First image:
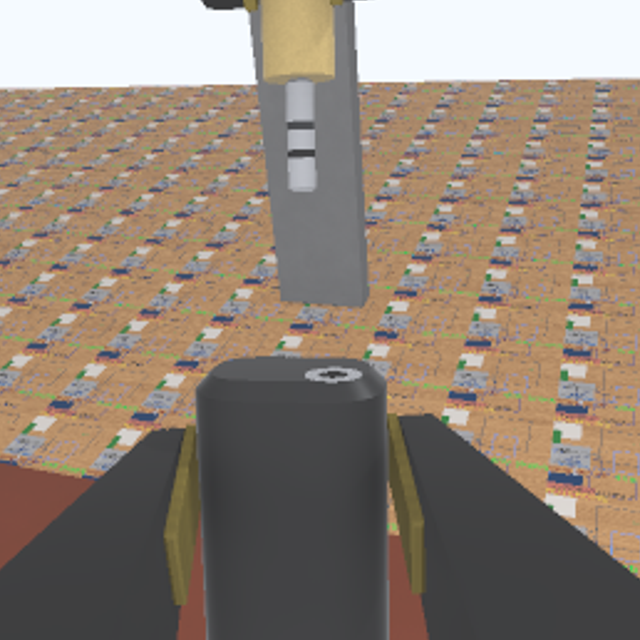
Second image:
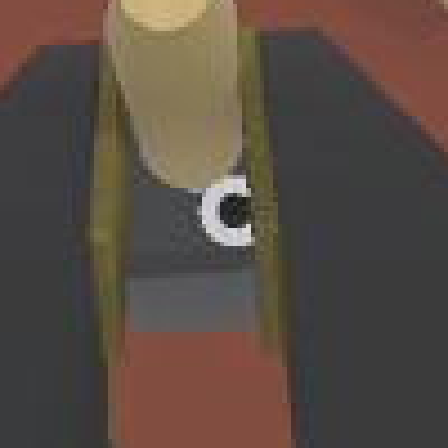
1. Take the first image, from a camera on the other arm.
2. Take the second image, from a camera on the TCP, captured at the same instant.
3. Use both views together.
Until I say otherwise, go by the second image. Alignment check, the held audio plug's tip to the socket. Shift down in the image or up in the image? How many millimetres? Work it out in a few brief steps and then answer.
Tip at [197, 175], socket at [235, 211]
Gap along the axis ≈ 24.2 mm
Pushed straight in, it lands at [204, 222]
Its miss has a component of 10.4 px down in the image
Scale that way ≈ 9.3 px/mm
Offset = 10.4 / 9.3 = 1.1 mm
Answer: 1.1 mm up
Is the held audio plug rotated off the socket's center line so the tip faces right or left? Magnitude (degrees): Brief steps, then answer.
Tip at [197, 175]
30 mm back along its center line: [181, 82]
If it were straight, that would be at [185, 93]
The difference has a component of 4.2 px left
At about 13.05 px/mm, that's 4.2 / 13.05 = 0.3 mm
Its rear end leans asin(0.3 / 30) = 1° that way, so its tip points right
Answer: 1 deg right
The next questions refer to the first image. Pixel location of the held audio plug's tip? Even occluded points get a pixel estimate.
[302, 191]
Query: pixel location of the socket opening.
[333, 374]
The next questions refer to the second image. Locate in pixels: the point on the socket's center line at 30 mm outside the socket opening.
[232, 149]
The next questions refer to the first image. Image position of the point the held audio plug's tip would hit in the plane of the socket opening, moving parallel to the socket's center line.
[307, 376]
